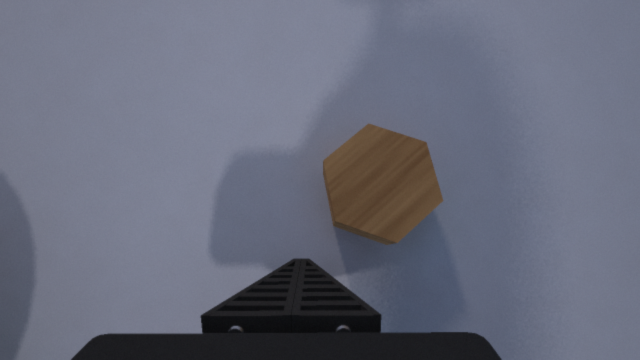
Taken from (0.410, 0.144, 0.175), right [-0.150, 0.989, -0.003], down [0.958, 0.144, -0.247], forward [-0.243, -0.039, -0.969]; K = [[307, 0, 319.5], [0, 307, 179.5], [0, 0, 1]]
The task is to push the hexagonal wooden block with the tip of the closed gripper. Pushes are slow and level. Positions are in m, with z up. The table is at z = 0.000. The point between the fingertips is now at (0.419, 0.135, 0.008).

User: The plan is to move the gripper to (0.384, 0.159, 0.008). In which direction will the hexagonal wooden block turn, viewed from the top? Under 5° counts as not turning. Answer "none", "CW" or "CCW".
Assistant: none

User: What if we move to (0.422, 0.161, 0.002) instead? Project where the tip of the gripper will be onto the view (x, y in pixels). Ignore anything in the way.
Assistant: (348, 287)

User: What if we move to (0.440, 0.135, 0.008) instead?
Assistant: (294, 316)

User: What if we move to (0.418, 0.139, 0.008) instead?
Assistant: (308, 272)
